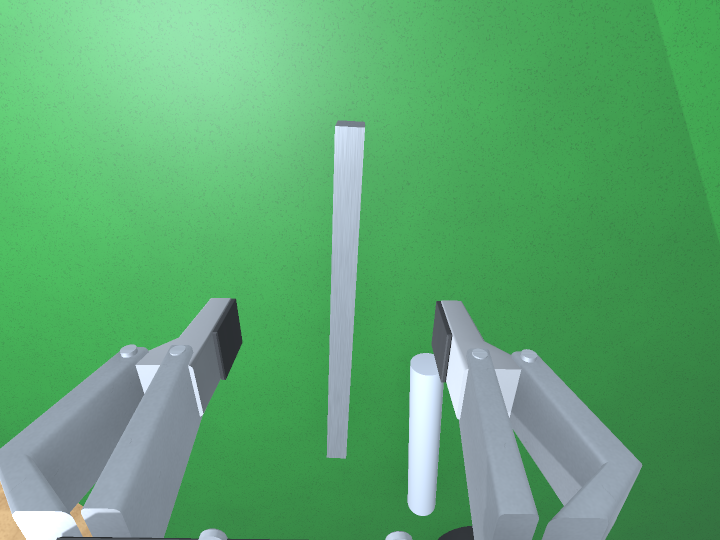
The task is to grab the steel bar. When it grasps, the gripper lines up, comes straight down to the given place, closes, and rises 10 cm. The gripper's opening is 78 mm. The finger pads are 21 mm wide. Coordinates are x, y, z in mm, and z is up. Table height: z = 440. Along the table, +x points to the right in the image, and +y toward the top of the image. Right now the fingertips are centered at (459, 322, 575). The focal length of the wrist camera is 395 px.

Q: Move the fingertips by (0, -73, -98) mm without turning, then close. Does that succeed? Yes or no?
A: No

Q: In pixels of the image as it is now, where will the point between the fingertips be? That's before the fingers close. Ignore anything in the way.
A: (347, 330)

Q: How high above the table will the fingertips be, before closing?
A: 36 mm

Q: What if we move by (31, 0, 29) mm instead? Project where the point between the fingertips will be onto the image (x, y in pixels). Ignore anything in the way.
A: (424, 371)

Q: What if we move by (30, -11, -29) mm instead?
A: (402, 306)

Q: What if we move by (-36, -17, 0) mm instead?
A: (251, 355)

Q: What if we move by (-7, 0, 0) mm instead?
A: (318, 321)
